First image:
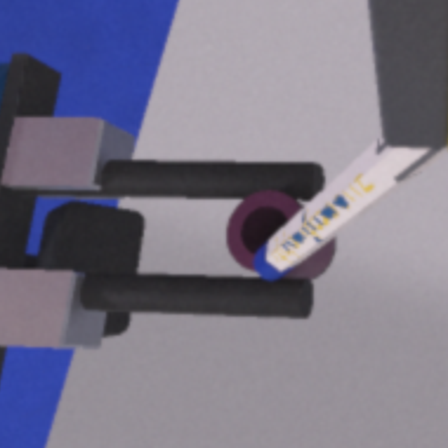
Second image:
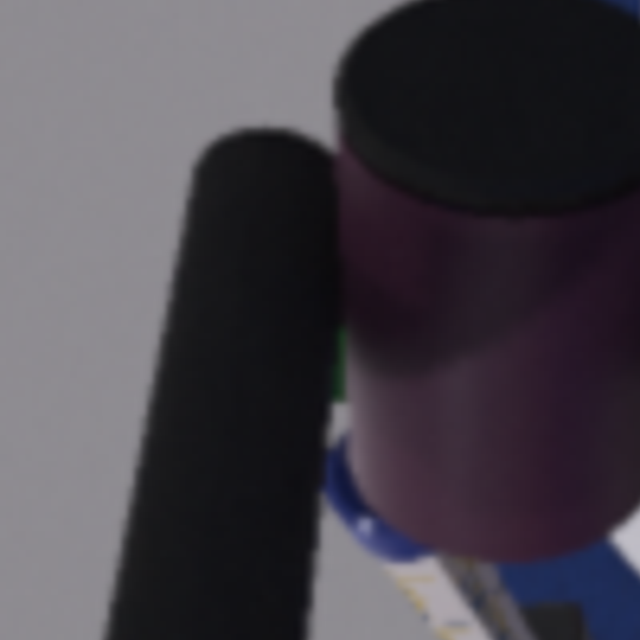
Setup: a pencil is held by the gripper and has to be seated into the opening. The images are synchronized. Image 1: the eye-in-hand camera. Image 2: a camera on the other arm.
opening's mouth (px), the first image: [265, 230]
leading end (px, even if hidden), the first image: [270, 262]
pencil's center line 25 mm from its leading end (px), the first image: [292, 244]
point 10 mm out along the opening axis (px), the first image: [252, 225]
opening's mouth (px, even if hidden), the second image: [507, 444]
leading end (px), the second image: [381, 472]
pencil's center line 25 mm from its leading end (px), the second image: [421, 532]
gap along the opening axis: 10.0 mm
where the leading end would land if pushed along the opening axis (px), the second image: [378, 382]
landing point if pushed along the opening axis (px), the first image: [282, 266]

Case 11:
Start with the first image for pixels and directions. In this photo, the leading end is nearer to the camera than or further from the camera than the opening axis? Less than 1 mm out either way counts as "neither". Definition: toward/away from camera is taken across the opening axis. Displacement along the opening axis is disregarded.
nearer

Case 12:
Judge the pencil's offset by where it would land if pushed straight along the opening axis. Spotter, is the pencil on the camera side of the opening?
Yes

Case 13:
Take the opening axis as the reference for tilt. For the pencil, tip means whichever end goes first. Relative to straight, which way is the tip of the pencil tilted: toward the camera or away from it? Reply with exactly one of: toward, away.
away

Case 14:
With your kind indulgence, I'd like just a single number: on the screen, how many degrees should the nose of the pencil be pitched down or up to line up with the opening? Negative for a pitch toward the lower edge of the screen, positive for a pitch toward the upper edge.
+15°

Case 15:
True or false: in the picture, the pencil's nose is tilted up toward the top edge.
False
